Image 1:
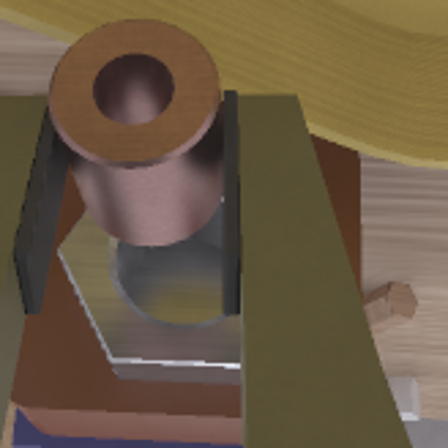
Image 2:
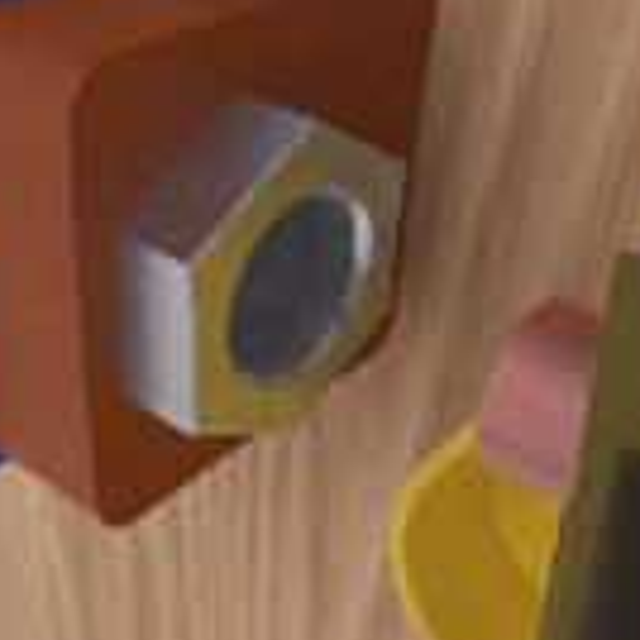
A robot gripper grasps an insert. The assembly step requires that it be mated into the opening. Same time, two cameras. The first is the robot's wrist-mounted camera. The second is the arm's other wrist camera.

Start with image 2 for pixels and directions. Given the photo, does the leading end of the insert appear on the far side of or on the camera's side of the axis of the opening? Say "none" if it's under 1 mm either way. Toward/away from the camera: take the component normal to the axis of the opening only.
camera's side

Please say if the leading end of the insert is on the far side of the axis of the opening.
no

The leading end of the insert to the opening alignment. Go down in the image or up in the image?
down

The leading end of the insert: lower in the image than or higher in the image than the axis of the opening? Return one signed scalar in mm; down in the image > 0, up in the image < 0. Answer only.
-1
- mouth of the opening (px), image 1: [185, 254]
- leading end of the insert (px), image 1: [152, 179]
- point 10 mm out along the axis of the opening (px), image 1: [183, 230]
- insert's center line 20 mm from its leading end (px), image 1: [136, 101]
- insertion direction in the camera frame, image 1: [0.03, 0.38, 0.92]
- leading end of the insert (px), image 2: [527, 383]
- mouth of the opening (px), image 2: [302, 290]
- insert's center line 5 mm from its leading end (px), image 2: [569, 402]
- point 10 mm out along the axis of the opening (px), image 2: [369, 322]
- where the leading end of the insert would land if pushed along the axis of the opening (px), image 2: [293, 272]
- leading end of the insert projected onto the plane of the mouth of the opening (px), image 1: [164, 264]

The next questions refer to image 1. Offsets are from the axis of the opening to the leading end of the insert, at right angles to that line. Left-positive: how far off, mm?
3 mm

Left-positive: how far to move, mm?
-3 mm
